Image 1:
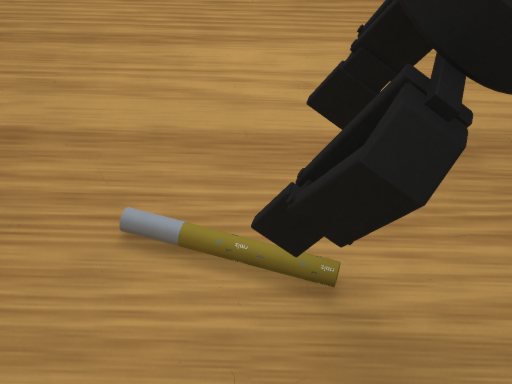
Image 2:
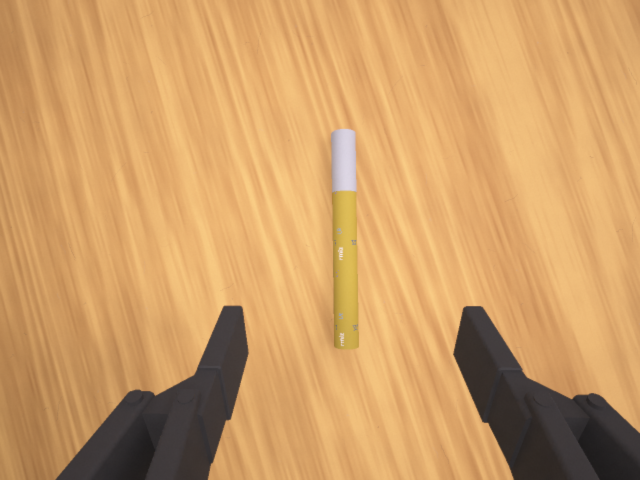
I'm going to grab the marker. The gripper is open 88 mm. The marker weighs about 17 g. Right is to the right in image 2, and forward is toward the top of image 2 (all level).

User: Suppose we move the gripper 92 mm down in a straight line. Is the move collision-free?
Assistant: No.
